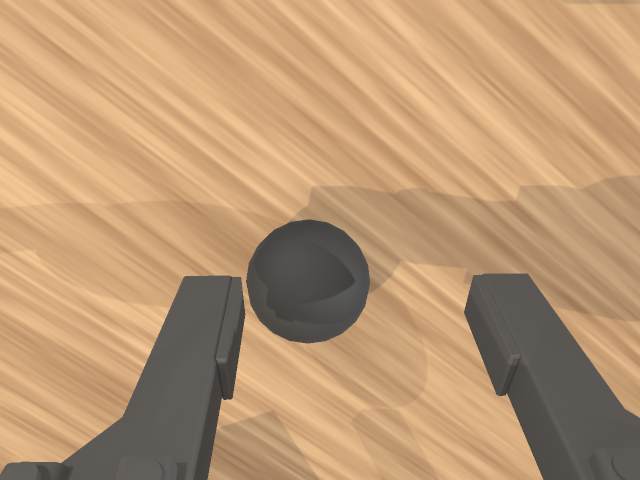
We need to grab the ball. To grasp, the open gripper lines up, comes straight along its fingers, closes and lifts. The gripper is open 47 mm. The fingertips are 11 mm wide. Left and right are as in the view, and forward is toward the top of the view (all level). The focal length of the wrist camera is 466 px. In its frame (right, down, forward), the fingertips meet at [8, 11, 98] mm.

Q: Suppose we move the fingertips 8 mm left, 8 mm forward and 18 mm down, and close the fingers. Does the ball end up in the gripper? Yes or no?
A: No
